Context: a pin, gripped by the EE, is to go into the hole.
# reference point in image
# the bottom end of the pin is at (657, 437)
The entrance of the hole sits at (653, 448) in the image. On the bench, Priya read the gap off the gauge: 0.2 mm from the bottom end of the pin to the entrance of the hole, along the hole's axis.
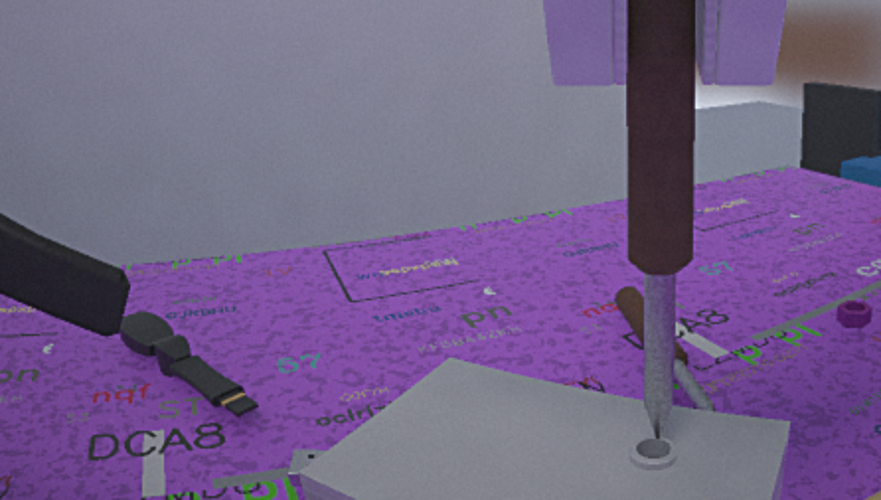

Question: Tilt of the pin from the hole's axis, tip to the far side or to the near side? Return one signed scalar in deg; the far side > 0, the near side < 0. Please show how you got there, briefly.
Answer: If it were straight, the pin would be seen about 54° from end-on
It's seen about 55° from end-on
Its back end leans 55 - 54 = 1° to the far side, so its tip points to the near side
Final answer: -1
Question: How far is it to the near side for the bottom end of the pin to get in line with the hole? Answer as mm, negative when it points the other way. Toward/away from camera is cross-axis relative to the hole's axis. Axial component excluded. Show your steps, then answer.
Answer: Tip at (657, 437), hole at (653, 448)
Gap along the axis ≈ 0.2 mm
Pushed straight in, it lands at (657, 438)
Its miss has a component of 10.2 px to the far side
Scale that way ≈ 2.95 px/mm
Offset = 10.2 / 2.95 = 3.5 mm
Final answer: 3.5
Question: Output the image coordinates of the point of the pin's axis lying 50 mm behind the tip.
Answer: (660, 197)
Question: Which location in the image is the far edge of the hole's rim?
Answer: (653, 438)
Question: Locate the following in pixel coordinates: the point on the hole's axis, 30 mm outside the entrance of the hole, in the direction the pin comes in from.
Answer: (656, 312)
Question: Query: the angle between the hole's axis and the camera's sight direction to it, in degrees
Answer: 53°
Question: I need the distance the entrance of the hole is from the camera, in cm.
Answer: 13.9 cm
